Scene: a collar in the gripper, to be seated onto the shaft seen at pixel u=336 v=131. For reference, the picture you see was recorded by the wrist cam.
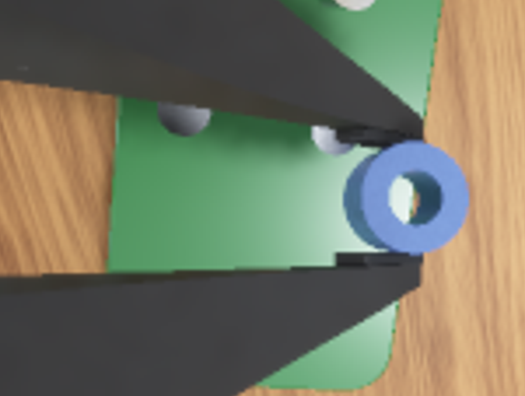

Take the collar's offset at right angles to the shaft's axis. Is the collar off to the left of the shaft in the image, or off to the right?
It's off to the right.
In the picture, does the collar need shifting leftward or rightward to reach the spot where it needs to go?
It needs shifting leftward.
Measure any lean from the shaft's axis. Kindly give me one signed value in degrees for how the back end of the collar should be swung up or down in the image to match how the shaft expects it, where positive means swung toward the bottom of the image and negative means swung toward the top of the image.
+14°
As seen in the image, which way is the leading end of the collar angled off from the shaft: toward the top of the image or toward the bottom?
bottom
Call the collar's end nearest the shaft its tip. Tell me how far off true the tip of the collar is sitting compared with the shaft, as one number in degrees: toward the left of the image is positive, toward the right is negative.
8°
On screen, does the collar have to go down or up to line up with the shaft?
Up
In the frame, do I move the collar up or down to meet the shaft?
up
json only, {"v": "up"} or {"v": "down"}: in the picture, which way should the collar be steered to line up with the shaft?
{"v": "up"}
